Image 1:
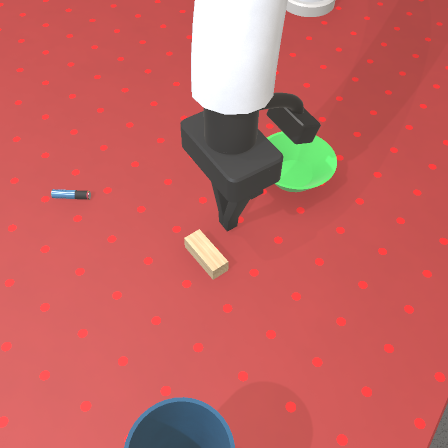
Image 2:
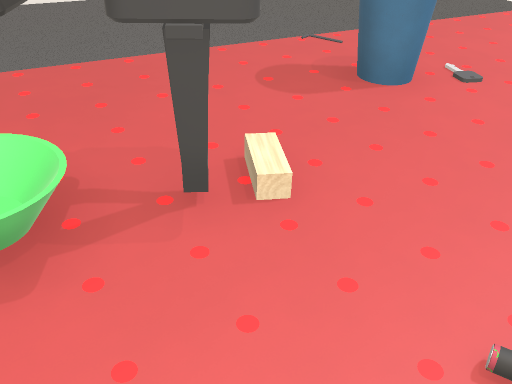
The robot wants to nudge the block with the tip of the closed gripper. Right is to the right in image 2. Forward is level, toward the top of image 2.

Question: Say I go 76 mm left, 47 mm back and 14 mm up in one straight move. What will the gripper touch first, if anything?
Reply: The bowl
